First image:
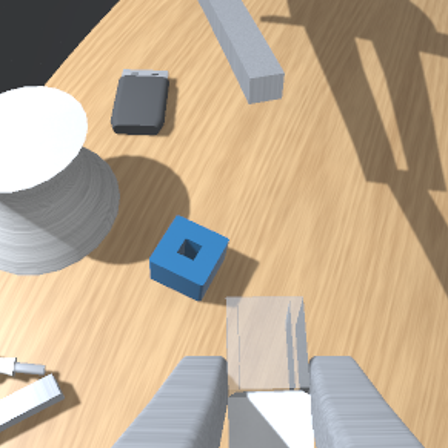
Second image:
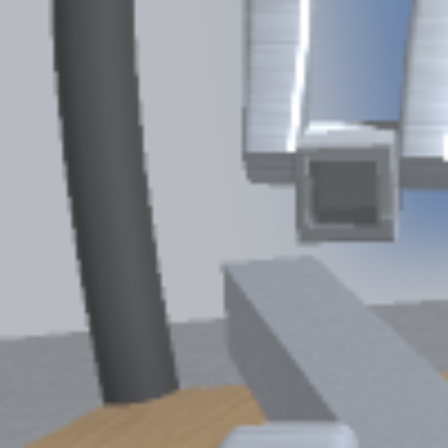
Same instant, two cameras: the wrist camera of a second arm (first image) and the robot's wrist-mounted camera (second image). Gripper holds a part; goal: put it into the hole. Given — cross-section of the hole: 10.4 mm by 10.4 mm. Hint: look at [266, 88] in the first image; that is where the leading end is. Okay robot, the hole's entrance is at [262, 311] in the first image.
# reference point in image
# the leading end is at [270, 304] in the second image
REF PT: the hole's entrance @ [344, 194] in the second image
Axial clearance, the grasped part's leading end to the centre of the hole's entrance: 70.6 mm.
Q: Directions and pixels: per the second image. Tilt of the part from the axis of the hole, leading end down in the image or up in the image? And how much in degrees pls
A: down, 1°

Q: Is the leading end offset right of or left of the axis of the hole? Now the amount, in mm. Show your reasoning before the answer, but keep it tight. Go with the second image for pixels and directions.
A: Leading end at [270, 304], hole at [344, 194]
Gap along the axis ≈ 70.6 mm
Pushed straight in, it lands at [319, 197]
Its miss has a component of 24.5 px left
Scale that way ≈ 6.48 px/mm
Offset = 24.5 / 6.48 = 3.8 mm
So: left, 3.8 mm

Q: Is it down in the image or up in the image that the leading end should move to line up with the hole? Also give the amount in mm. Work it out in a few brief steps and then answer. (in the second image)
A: Leading end at [270, 304], hole at [344, 194]
Gap along the axis ≈ 70.6 mm
Pushed straight in, it lands at [319, 197]
Its miss has a component of 2.3 px down in the image
Scale that way ≈ 6.38 px/mm
Offset = 2.3 / 6.38 = 0.4 mm
So: up, 0.4 mm

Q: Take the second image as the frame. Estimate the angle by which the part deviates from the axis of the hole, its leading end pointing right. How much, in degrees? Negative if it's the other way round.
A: -16
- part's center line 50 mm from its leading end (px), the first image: [220, 3]
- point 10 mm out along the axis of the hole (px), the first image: [260, 270]
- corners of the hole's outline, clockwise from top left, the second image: [309, 162], [377, 160], [379, 226], [311, 228]
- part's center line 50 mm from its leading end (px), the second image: [377, 438]
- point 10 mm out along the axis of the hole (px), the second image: [340, 205]
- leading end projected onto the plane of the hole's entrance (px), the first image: [280, 312]

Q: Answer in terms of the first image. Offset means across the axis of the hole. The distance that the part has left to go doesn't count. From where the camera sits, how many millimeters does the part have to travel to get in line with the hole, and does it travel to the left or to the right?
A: 3.8 mm, to the left

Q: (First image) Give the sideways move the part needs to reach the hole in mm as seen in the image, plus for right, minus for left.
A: -3.8 mm

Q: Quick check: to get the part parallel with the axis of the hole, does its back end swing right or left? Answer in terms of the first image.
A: right

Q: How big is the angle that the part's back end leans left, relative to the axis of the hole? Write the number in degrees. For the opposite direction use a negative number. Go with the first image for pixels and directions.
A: +16
